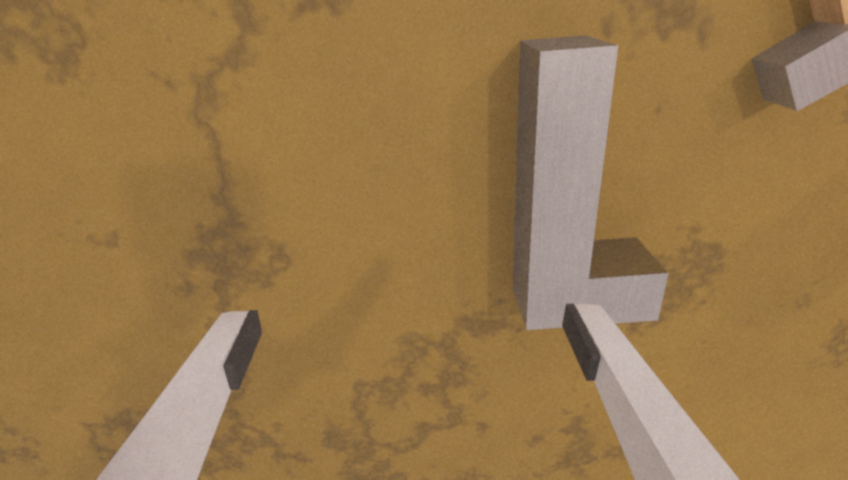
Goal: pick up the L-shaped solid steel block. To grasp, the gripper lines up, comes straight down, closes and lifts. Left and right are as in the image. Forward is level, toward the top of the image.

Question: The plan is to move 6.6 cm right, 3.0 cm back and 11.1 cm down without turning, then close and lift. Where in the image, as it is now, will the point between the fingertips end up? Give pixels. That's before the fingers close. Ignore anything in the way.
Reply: (553, 215)

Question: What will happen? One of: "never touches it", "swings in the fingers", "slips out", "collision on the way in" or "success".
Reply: success
